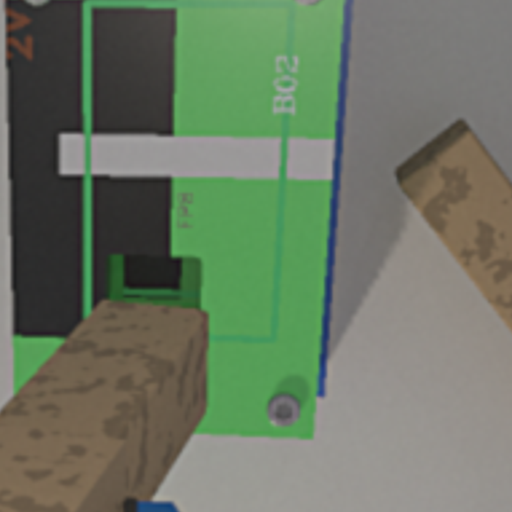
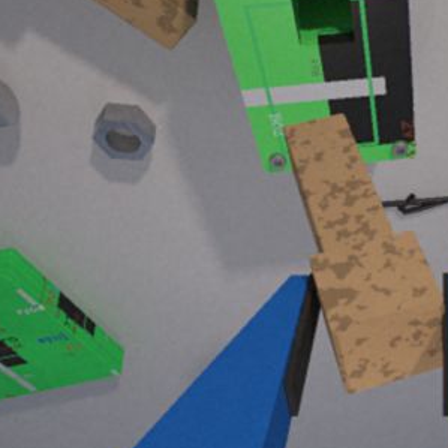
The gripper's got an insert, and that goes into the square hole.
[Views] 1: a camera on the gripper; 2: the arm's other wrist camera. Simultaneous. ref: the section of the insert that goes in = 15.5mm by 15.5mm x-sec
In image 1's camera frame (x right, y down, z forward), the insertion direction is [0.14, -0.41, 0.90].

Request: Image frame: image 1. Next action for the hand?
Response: Swing the insert's back end 9 deg right and 8 deg toward the camera, pivoting on its tip. Move the insert 2.7 mm left and 5.9 mm away from the camera. Then slide it straight in.
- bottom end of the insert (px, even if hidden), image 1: [154, 356]
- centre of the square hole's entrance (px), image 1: [153, 302]
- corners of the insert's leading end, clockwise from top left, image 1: [104, 302], [206, 312], [204, 410], [105, 399]
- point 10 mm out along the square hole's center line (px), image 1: [147, 319]
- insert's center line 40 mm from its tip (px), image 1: [58, 483]
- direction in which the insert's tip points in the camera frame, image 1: [0.32, -0.46, 0.83]
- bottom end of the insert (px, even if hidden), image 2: [317, 144]
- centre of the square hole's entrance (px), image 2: [323, 19]
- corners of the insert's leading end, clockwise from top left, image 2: [284, 126], [341, 114], [349, 160], [295, 172]
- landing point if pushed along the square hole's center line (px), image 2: [311, 36]
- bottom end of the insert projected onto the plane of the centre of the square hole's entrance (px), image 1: [179, 275]
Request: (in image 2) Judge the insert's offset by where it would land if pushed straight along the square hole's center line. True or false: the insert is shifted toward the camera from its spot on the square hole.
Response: False
